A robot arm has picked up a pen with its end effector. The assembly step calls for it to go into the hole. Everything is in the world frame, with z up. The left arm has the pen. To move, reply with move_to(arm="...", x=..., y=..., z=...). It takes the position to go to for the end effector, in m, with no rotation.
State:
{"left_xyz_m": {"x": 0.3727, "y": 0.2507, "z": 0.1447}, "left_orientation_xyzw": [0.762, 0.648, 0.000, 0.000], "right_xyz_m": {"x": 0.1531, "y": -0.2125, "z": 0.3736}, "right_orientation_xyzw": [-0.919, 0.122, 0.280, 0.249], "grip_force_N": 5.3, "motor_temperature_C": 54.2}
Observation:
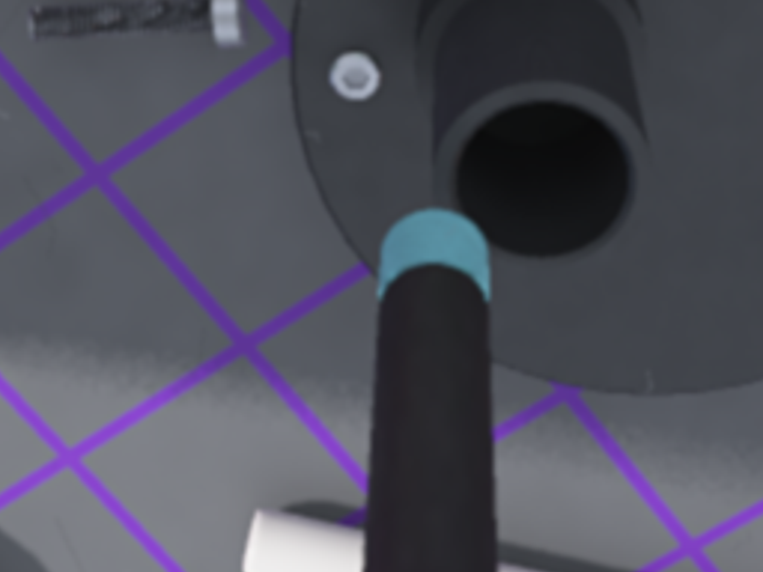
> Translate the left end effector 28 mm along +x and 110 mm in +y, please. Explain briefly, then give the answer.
Now at {"x": 0.3727, "y": 0.2507, "z": 0.1447}
Move by {"x": 0.0280, "y": 0.1100, "z": 0.0000}
x: 0.3727 + 0.0280 = 0.4007
y: 0.2507 + 0.1100 = 0.3607
z: 0.1447 + 0.0000 = 0.1447
=> move_to(arm="left", x=0.4007, y=0.3607, z=0.1447)

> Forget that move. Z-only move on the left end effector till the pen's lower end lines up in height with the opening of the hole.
move_to(arm="left", x=0.3727, y=0.2507, z=0.1370)
